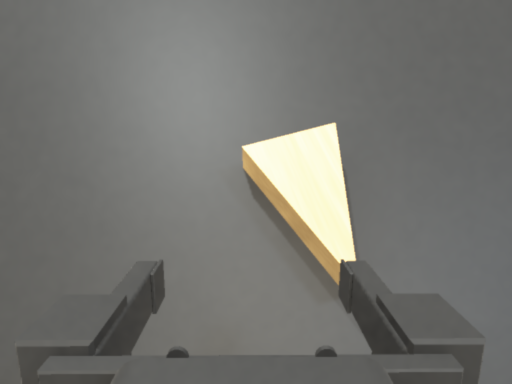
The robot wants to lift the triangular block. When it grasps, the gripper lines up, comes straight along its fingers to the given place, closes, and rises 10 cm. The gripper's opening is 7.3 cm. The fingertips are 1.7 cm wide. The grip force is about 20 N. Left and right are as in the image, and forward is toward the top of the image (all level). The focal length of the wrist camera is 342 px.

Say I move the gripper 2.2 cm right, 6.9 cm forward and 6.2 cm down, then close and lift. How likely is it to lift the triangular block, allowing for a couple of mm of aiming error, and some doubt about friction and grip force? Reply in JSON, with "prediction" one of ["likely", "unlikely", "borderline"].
{"prediction": "borderline"}
